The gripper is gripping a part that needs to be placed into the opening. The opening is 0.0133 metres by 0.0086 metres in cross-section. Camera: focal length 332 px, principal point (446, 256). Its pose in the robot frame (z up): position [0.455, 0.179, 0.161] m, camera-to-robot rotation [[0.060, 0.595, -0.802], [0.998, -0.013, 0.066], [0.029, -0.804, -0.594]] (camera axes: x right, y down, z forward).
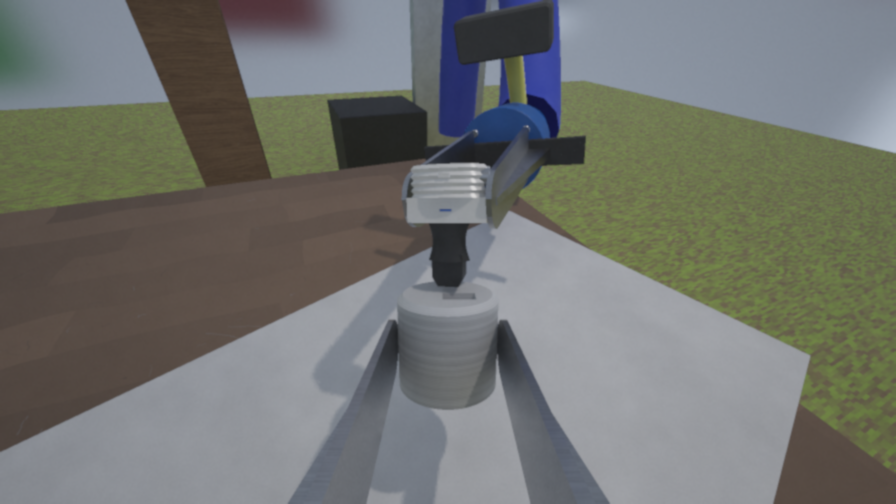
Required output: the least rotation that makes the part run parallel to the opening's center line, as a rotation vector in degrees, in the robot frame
[0, 1, 0]

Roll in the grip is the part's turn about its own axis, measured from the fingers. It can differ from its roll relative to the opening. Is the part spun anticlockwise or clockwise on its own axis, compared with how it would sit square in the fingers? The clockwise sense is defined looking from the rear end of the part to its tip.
anticlockwise

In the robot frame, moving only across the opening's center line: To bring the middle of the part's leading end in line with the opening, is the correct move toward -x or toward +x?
+x

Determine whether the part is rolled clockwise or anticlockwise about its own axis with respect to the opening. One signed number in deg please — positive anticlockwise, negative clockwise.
-13

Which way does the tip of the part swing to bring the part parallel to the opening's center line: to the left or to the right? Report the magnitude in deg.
left, 1 degree

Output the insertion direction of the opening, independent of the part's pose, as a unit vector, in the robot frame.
[0.43, 0.00, -0.90]

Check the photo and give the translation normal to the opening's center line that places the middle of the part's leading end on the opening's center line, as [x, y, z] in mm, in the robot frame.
[5.9, 3.4, 2.8]

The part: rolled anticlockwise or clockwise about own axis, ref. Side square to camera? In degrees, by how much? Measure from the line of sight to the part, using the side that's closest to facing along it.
clockwise, 13 degrees

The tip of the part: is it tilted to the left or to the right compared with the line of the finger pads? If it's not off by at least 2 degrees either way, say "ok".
ok

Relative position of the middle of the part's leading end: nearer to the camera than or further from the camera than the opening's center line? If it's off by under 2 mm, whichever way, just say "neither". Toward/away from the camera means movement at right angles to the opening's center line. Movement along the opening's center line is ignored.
further

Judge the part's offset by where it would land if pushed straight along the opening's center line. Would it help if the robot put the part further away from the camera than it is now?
No

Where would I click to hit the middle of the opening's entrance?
(459, 295)

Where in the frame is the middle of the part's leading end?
(449, 285)

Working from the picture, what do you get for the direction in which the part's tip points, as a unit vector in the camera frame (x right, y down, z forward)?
[0.01, 0.98, 0.17]

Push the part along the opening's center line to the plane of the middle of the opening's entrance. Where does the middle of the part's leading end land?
(449, 291)
